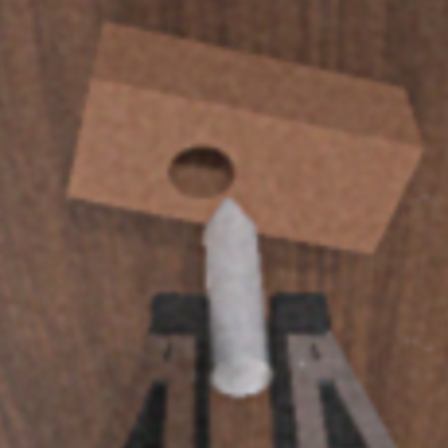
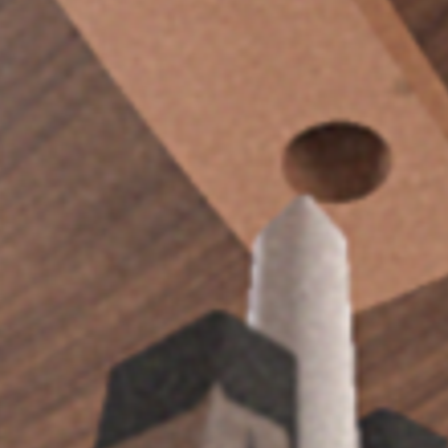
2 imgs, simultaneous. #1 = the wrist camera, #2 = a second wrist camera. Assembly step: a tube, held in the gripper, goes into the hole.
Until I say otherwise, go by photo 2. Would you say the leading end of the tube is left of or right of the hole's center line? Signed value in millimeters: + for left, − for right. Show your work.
Tip at (301, 202), hole at (336, 163)
Gap along the axis ≈ 10.3 mm
Pushed straight in, it lands at (300, 147)
Its miss has a component of 35.8 px left
Scale that way ≈ 8.97 px/mm
Offset = 35.8 / 8.97 = 4.0 mm
Answer: +4.0
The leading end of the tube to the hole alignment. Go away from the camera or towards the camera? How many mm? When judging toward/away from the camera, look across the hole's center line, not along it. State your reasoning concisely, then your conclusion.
Photo 2: tip at (301, 202), hole at (336, 163)
Photo 1: tip at (228, 203), hole at (201, 173)
Let g be the gap along the axis, d the offset away from photo 2's camera, and s the offset to the right in photo 2
s ≈ -4.0 mm
In photo 2 it looks 3.9 mm out along the axis: 0.6 g + 0.8 d + 0.02 s = 3.9
In photo 1 it looks 5.4 mm out along the axis: 0.62 g - 0.51 d + 0.6 s = 5.4
Solving: g = 10.3 mm, d = -2.8 mm
Answer: away, 2.8 mm
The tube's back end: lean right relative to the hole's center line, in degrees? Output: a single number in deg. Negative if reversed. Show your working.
Tip at (301, 202)
20 mm back along its center line: (299, 332)
If it were straight, that would be at (304, 336)
The difference has a component of 5.5 px left
At about 11.9 px/mm, that's 5.5 / 11.9 = 0.5 mm
Its back end leans asin(0.5 / 20) = 1° that way, so its tip points right
Answer: -1
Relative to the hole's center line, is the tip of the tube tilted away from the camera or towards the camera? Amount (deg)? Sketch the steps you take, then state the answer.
Tip at (301, 202)
20 mm back along its center line: (299, 332)
If it were straight, that would be at (304, 336)
The difference has a component of 3.7 px towards the camera
At about 7.22 px/mm, that's 3.7 / 7.22 = 0.5 mm
Its back end leans asin(0.5 / 20) = 1° that way, so its tip points away from the camera
Answer: away, 1 degree
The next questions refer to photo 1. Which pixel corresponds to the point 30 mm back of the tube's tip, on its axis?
(237, 329)
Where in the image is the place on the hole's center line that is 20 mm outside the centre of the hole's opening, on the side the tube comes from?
(200, 245)
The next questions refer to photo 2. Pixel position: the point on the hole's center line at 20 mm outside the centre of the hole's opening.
(346, 279)
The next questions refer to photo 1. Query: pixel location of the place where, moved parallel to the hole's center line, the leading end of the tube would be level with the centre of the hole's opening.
(227, 168)
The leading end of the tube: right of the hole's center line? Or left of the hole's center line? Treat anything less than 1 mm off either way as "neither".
right
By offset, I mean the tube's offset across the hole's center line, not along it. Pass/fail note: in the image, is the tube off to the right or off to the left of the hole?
Off to the right
